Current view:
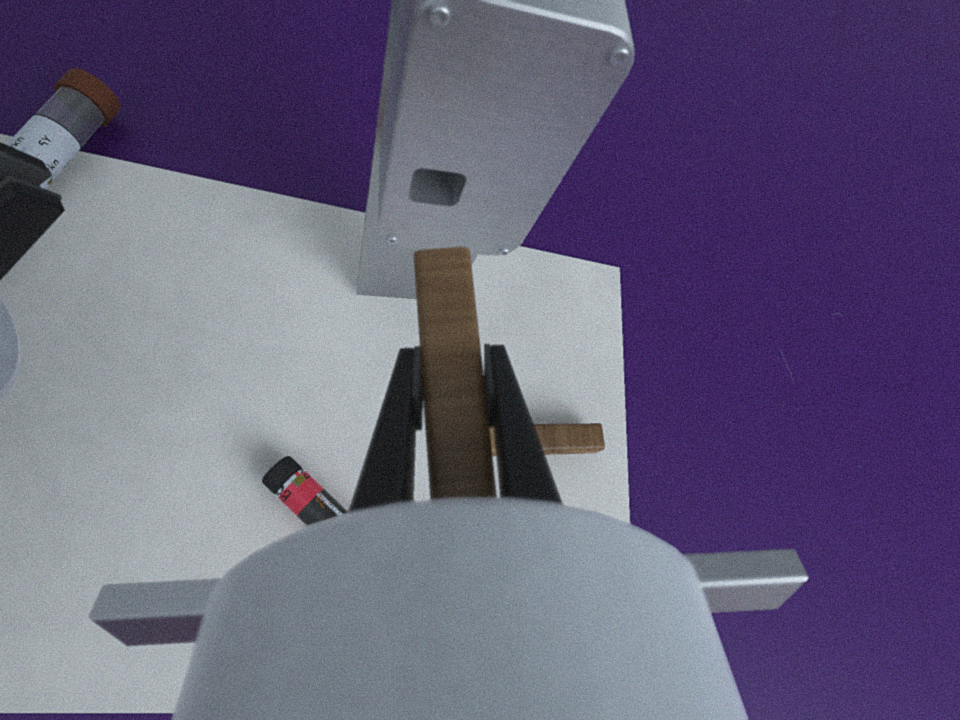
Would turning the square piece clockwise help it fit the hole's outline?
Yes.
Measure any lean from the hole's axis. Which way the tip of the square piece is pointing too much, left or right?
It points too much to the left.
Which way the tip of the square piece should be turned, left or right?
It should be turned to the right.
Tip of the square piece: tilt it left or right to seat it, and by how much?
Right by 3°
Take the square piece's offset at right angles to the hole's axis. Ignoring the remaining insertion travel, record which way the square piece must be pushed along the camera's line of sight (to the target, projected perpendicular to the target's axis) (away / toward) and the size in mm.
Away, 6.8 mm
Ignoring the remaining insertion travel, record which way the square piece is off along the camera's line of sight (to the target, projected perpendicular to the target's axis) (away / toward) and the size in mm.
Toward, 6.8 mm
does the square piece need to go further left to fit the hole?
yes
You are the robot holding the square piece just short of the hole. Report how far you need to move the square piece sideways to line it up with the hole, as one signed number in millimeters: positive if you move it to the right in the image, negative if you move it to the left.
-1.2 mm
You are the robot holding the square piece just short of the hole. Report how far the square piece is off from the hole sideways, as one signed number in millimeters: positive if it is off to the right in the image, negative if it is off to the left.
+1.2 mm
